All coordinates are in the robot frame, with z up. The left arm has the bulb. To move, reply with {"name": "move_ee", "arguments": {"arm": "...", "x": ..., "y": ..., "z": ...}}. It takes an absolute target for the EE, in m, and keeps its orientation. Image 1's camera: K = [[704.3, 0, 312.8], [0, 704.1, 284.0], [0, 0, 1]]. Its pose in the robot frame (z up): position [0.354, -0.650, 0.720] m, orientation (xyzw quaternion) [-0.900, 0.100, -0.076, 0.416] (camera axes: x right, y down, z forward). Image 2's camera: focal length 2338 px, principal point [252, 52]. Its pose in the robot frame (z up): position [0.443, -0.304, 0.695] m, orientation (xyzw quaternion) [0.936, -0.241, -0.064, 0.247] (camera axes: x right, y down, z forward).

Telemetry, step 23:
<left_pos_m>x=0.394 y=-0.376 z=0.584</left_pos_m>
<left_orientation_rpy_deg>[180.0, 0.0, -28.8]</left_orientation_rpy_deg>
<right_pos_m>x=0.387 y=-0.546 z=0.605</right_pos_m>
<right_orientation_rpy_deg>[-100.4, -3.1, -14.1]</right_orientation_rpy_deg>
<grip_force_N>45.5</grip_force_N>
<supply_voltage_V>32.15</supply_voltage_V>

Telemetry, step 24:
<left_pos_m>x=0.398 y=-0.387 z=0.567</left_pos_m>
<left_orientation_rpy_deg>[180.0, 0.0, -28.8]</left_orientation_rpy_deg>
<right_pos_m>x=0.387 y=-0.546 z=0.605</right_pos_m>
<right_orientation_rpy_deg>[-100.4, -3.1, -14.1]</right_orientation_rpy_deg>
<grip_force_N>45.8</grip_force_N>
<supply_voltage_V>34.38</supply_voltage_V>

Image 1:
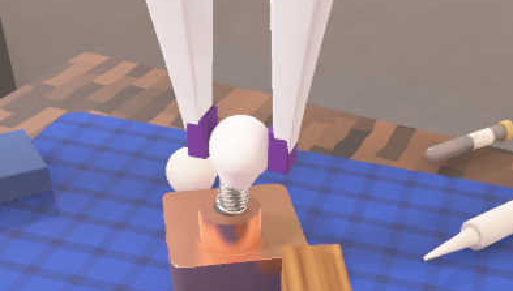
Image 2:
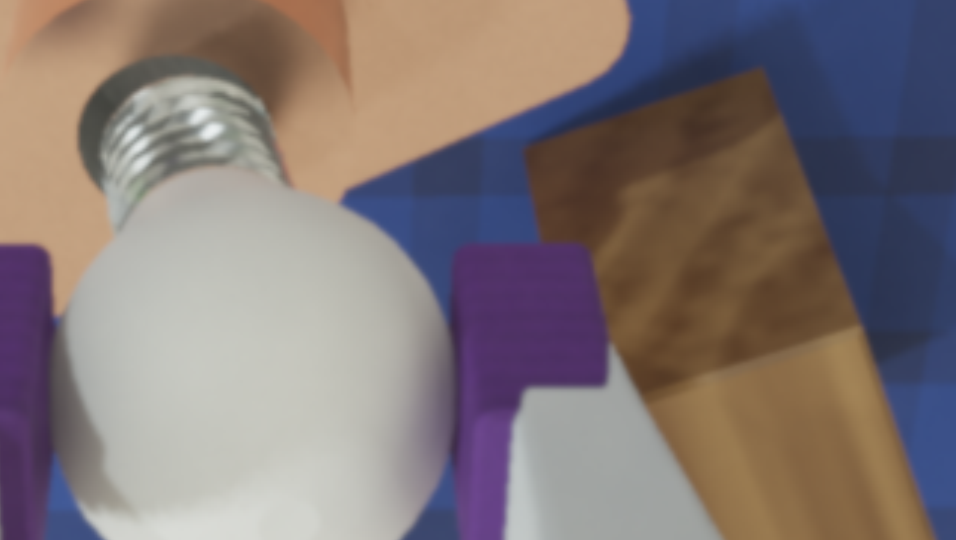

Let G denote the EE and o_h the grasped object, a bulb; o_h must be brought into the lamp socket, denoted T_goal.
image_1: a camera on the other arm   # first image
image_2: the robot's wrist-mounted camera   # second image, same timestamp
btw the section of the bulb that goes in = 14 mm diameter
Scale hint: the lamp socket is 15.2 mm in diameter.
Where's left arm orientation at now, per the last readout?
[180.0, 0.0, -28.8]
